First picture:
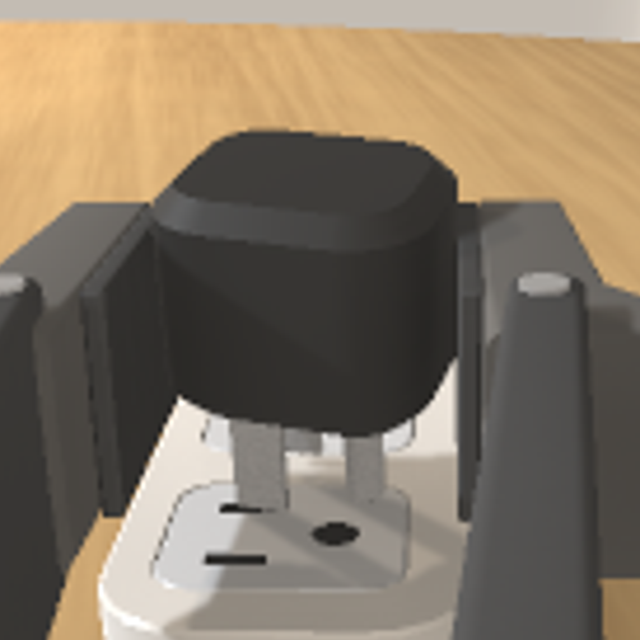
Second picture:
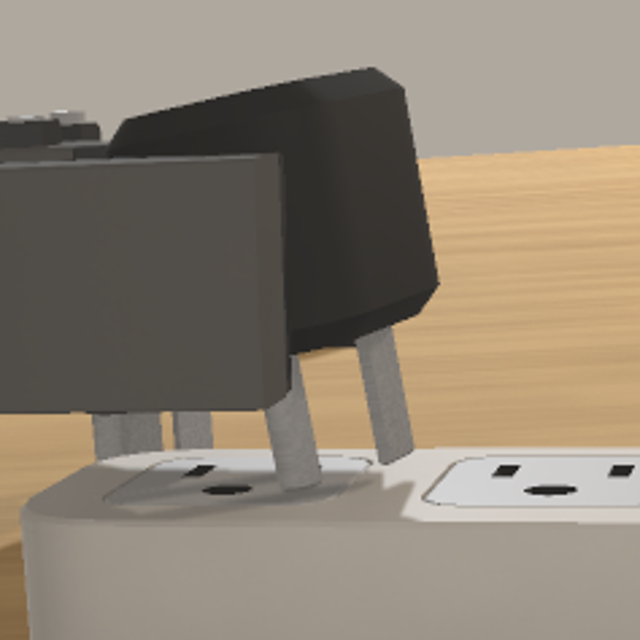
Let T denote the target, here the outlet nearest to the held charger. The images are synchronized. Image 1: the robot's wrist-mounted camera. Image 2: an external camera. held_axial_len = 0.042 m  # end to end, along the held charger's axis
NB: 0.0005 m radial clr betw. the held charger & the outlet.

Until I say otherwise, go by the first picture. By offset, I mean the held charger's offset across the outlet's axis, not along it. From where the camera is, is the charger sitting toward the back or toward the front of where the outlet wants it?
back
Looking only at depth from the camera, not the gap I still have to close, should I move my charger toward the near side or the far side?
Toward the near side.
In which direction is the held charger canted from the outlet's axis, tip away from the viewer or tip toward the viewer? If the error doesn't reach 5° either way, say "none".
Away
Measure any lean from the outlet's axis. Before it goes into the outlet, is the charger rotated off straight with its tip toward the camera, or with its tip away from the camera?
It's rotated with its tip away from the camera.
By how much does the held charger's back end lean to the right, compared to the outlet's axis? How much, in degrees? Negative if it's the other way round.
-0.9
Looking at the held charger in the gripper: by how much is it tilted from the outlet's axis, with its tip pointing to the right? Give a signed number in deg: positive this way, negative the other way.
0.9
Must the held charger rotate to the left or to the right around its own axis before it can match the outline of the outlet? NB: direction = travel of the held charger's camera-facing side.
Right
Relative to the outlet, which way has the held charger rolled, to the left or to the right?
Left
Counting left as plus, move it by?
4.5 mm
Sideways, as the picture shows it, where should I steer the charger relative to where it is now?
Further left
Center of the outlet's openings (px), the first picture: [285, 533]
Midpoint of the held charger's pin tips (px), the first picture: [320, 485]
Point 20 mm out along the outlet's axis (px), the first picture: [277, 373]
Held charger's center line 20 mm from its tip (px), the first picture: [312, 342]
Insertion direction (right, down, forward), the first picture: [-0.01, 0.94, 0.34]
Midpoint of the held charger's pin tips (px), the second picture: [326, 475]
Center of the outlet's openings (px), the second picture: [240, 479]
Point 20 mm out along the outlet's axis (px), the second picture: [232, 301]
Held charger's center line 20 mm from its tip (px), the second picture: [290, 295]
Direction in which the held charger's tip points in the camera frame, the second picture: [0.21, 0.95, 0.25]
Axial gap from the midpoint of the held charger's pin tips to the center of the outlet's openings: 1.1 mm
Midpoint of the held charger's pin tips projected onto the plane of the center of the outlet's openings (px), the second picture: [326, 485]
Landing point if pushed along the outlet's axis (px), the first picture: [320, 492]
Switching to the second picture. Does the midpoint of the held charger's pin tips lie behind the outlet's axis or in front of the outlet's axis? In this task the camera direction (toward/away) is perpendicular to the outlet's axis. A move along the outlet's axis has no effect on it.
In front
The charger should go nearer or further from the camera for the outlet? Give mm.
Further, 5.8 mm.
